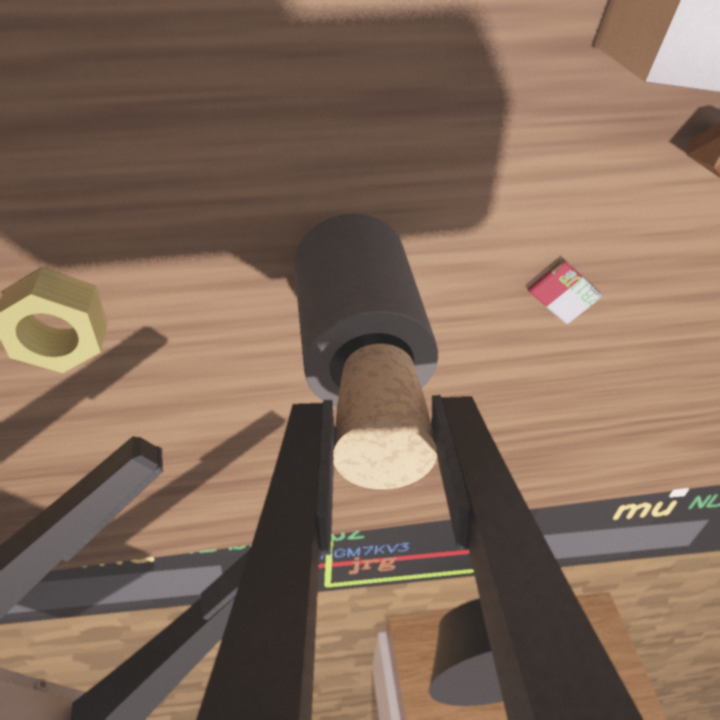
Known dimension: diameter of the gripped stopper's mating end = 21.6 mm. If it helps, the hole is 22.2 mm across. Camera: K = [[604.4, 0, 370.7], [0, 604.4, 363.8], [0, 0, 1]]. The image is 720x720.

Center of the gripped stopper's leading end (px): (378, 371)
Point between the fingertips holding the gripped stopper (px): (382, 414)
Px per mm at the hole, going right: 3.9
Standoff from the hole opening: 2 mm
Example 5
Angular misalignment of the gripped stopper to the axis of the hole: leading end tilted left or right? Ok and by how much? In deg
Right, 6 degrees
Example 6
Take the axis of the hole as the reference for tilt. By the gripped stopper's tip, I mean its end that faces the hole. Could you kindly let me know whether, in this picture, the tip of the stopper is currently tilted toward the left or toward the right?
The tip is tilted toward the right.
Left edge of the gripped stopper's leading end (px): (343, 377)
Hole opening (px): (372, 366)
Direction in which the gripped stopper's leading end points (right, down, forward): [-0.04, -0.65, 0.76]
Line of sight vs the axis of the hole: 44 degrees
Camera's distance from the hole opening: 15.6 cm
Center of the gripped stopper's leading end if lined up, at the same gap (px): (373, 372)
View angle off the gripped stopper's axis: 42 degrees
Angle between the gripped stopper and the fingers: 13 degrees
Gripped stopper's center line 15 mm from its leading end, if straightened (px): (388, 414)
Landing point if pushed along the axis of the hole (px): (377, 365)
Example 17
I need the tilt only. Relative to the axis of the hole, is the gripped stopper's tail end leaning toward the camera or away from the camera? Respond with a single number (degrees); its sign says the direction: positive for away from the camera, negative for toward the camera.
-3
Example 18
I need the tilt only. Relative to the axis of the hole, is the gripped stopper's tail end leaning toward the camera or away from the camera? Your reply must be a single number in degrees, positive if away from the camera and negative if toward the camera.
-3
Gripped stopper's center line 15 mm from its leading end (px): (381, 413)
